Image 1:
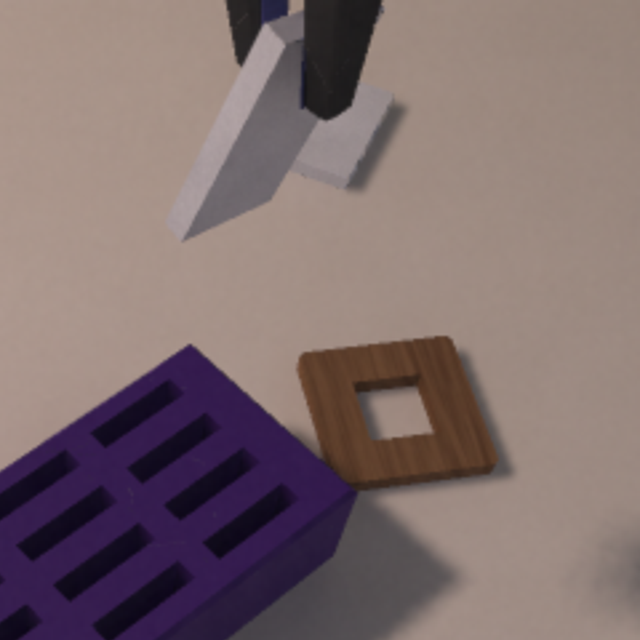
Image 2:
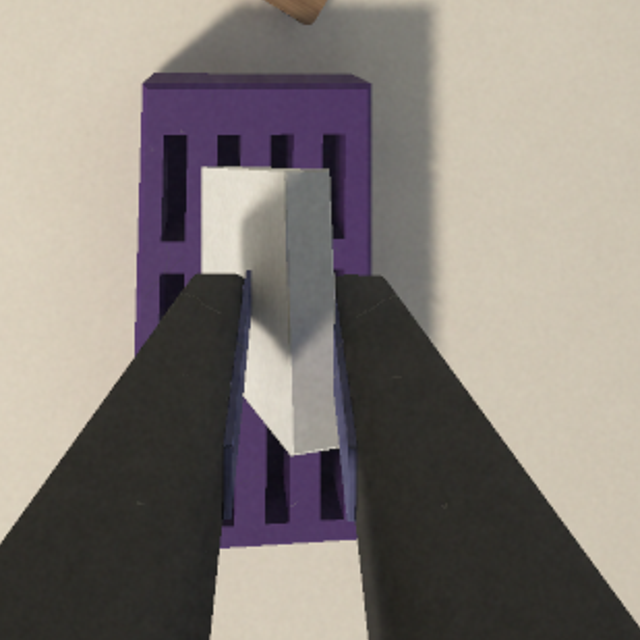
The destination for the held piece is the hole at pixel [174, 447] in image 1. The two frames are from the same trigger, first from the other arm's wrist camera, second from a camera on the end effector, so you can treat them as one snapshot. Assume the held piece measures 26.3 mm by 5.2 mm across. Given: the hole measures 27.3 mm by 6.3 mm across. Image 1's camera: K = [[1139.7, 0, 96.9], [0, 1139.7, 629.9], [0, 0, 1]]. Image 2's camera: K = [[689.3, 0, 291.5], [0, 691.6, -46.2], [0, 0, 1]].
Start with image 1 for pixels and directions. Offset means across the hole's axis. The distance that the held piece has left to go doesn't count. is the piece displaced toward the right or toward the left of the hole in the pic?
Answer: toward the right

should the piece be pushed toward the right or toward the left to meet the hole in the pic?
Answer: toward the left

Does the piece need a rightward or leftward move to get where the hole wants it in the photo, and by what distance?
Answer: Leftward, 2.7 mm

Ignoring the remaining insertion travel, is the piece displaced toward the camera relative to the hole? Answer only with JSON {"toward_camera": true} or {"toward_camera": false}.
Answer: {"toward_camera": false}

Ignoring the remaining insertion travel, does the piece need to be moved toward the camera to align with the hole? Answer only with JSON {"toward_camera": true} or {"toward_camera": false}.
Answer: {"toward_camera": true}

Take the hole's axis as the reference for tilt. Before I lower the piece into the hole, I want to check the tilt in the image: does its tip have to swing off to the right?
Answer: Yes
